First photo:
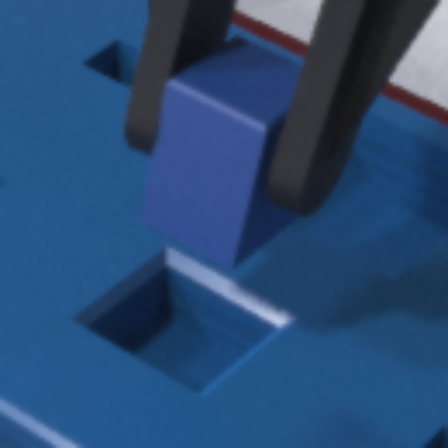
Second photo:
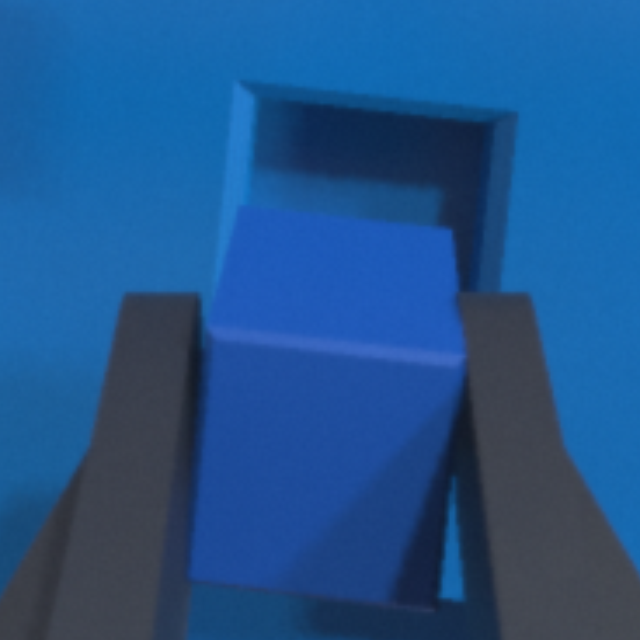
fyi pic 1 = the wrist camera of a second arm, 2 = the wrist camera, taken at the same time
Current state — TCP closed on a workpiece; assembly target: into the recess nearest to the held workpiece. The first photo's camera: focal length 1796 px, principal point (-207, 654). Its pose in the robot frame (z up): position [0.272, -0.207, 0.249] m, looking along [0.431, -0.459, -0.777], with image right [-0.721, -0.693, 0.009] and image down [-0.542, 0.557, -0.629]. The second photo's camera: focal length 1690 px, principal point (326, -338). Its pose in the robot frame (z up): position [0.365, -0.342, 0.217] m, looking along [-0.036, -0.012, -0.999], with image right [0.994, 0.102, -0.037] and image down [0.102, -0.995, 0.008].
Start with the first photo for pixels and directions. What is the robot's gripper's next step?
It's lined up and straight, so guide it straight in.
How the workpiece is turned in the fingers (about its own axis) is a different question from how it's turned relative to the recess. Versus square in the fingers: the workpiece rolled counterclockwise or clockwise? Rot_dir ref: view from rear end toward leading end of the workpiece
clockwise
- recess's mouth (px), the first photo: (184, 318)
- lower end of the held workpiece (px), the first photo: (217, 223)
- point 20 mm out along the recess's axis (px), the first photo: (211, 202)
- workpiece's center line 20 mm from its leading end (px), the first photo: (247, 93)
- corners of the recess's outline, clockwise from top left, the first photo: (86, 319), (169, 255), (281, 317), (200, 385)
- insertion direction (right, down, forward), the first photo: [-0.01, 0.63, 0.78]
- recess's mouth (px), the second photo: (361, 236)
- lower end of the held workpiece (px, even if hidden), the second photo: (334, 320)
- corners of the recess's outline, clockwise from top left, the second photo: (252, 101), (496, 129), (471, 372), (227, 344)
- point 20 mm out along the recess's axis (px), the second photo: (356, 338)
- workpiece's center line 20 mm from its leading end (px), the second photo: (323, 456)
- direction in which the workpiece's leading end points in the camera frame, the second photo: [0.04, -0.01, 1.00]
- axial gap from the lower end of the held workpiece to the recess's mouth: 17.4 mm
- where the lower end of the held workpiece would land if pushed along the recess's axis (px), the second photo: (341, 234)
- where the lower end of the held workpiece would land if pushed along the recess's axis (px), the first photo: (193, 323)
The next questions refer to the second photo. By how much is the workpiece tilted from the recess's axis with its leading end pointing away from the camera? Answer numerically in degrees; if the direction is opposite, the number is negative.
0
